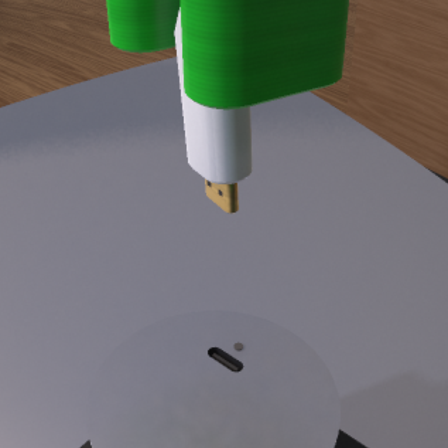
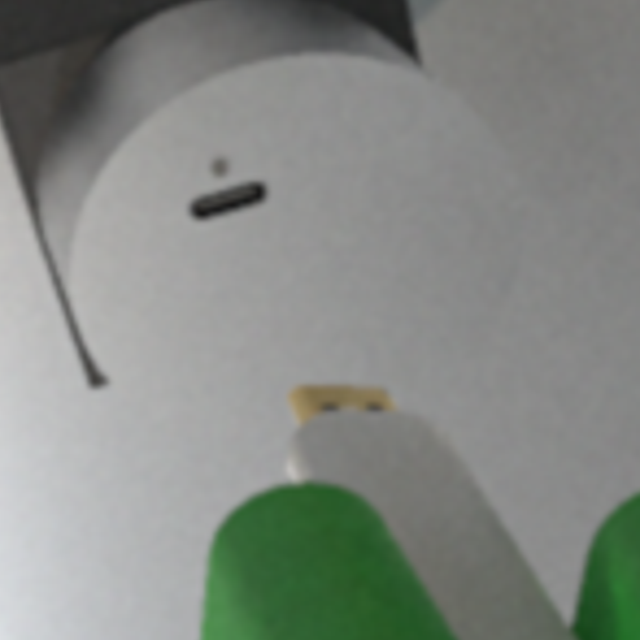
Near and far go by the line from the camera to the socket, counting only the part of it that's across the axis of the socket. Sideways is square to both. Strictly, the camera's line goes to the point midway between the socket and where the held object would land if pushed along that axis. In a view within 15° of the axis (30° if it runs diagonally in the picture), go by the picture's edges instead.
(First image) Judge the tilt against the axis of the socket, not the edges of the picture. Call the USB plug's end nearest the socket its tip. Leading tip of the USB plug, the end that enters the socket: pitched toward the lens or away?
Toward the lens
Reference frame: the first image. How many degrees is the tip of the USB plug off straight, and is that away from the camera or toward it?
2°, toward the camera
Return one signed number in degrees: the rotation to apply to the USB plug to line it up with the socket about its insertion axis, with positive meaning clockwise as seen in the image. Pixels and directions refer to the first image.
-18
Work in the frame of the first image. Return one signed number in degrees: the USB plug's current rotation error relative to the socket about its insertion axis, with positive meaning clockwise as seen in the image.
18
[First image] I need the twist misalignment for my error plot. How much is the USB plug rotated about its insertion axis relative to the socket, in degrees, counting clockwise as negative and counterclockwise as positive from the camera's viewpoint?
-18°
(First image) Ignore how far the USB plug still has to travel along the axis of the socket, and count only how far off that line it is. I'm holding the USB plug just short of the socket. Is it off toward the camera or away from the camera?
It's off away from the camera.
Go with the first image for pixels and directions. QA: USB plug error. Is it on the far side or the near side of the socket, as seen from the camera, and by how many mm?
Far side, 3 mm
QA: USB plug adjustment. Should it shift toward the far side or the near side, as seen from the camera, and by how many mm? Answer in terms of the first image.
Near side, 3 mm
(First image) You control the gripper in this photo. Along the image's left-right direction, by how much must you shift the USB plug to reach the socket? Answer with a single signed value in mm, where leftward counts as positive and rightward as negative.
-1 mm
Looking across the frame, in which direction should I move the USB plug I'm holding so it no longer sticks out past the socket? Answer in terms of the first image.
To the right.
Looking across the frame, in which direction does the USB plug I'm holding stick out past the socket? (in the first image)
To the left.
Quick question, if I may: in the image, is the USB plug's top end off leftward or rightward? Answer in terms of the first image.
It is off 3° leftward.
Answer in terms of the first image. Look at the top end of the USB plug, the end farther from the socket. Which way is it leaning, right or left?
Left
